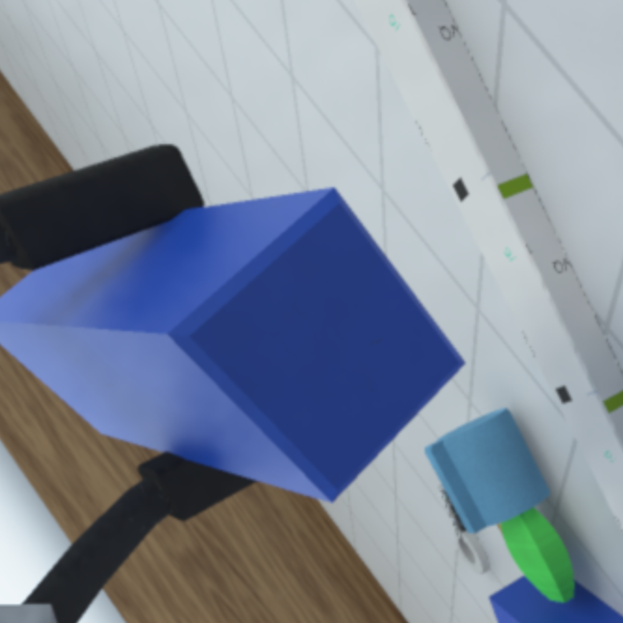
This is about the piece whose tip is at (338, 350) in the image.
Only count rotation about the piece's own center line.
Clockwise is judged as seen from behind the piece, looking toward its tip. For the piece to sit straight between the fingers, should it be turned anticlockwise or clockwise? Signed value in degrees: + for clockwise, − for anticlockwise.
-16

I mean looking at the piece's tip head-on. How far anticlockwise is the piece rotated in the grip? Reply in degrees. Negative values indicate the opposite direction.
16

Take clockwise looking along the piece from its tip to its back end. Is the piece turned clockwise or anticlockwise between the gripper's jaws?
Anticlockwise
